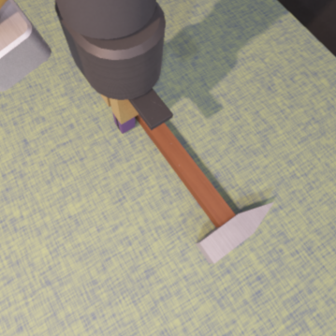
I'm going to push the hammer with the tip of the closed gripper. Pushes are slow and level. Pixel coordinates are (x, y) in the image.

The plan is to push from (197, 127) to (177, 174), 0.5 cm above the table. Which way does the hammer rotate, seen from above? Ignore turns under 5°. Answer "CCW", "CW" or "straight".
CCW
